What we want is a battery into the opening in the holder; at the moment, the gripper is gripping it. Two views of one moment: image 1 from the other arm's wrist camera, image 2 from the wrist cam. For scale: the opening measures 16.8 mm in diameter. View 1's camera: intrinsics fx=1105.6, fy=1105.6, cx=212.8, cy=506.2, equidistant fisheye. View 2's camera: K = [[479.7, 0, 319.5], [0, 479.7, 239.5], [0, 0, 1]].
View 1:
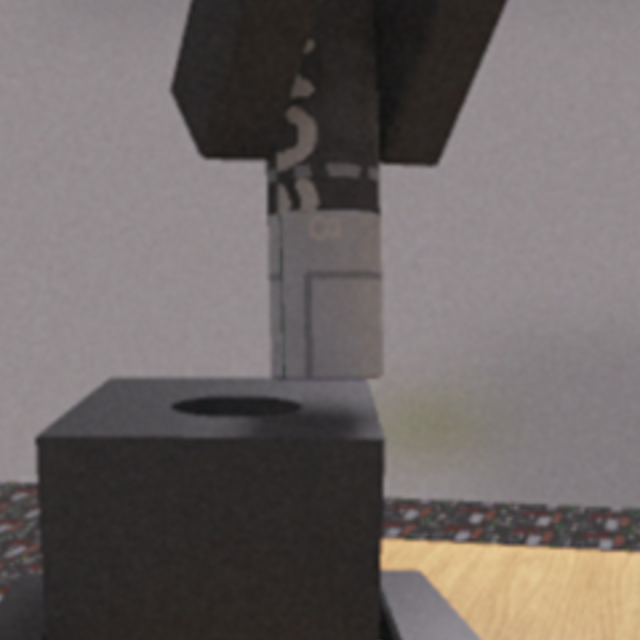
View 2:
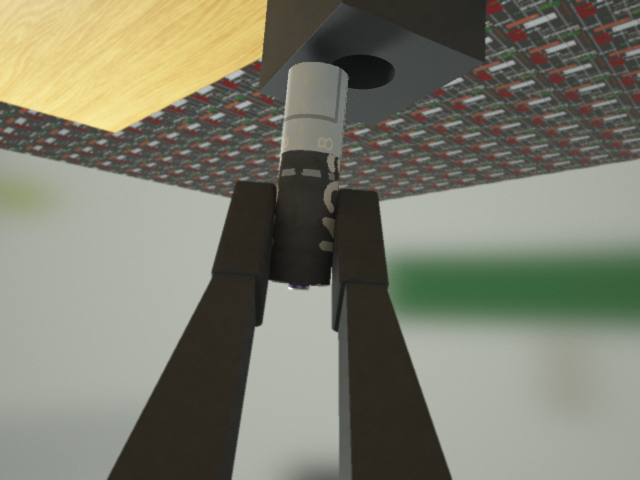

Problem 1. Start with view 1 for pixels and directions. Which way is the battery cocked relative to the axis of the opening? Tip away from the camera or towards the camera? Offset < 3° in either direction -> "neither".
Towards

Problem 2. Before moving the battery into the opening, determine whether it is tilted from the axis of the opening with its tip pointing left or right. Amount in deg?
1° right

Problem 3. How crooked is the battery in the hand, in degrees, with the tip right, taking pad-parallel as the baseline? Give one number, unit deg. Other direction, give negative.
-1

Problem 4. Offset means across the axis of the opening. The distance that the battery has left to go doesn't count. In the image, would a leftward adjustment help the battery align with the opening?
Yes

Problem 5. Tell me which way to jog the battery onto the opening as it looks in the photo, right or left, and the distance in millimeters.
Left, 11 millimeters
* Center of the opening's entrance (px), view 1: (236, 405)
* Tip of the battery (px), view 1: (327, 378)
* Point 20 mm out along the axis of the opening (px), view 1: (235, 247)
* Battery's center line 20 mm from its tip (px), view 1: (324, 219)
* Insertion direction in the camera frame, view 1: [0.01, 0.97, 0.26]
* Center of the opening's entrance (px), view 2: (361, 73)
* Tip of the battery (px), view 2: (318, 74)
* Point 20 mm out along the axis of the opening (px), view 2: (357, 149)
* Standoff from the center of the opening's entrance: 4 mm
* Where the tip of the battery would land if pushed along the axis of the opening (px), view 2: (319, 60)
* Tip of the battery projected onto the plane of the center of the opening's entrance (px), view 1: (327, 406)

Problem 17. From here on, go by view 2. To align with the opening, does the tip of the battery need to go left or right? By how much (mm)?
10 mm right

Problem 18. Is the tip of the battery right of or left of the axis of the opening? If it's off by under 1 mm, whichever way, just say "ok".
Left

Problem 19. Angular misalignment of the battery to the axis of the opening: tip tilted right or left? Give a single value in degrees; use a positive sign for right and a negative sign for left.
+1
